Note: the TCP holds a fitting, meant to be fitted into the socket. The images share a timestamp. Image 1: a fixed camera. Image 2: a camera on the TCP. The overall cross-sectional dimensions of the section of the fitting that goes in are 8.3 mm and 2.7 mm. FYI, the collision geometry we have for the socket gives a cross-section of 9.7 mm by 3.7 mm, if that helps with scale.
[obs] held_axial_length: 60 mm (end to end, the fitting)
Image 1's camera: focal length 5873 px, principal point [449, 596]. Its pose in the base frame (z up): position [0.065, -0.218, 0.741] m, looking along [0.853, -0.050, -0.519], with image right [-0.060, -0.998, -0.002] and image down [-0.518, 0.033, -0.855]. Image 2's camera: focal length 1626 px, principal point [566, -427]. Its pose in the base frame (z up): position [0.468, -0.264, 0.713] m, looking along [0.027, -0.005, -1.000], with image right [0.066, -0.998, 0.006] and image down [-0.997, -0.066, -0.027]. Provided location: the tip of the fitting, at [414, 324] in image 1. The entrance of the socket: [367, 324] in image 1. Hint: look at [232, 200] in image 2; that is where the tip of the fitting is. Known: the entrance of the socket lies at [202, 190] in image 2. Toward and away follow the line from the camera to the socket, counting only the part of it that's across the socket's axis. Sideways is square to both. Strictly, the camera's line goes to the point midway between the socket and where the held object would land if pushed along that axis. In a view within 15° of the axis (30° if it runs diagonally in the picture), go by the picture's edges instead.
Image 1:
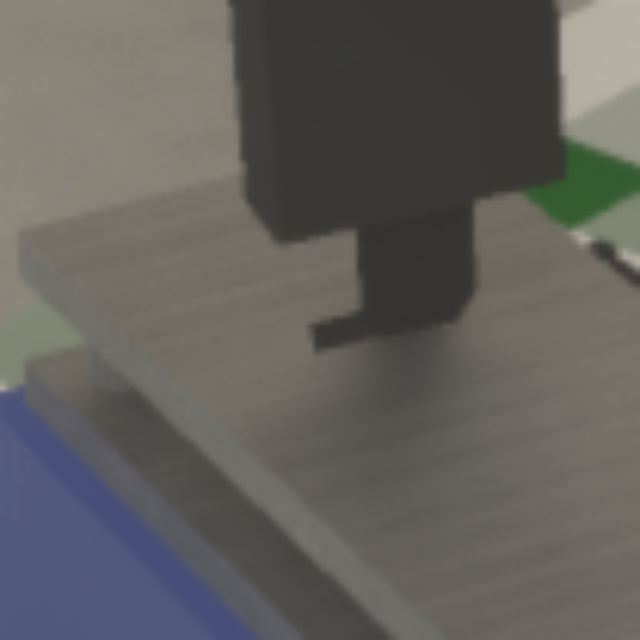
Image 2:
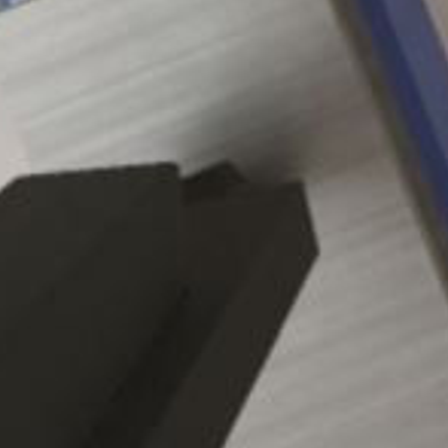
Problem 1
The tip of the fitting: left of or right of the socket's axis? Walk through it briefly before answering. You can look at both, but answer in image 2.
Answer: Tip at [232, 200], socket at [202, 190]
Gap along the axis ≈ 0.3 mm
Pushed straight in, it lands at [233, 199]
Its miss has a component of 31.6 px right
Scale that way ≈ 10.2 px/mm
Offset = 31.6 / 10.2 = 3.1 mm
Final answer: Right
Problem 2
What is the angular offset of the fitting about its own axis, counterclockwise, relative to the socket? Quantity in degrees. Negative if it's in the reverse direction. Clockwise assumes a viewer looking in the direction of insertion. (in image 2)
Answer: -8
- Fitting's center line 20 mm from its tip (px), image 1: [397, 54]
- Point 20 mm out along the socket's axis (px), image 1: [364, 52]
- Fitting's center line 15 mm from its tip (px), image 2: [190, 263]
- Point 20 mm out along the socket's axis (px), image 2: [151, 272]
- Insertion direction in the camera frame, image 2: [-0.01, 0.03, 1.00]
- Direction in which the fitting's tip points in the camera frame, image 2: [0.05, 0.02, 1.00]
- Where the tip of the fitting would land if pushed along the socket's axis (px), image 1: [414, 328]
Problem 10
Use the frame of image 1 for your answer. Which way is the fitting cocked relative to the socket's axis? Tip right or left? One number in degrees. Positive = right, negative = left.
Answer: 3
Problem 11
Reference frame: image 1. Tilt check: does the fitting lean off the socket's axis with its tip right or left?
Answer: Right
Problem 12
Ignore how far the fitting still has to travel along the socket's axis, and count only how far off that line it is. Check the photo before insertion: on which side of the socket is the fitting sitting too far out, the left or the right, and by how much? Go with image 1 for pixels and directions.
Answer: The right, 3.1 mm
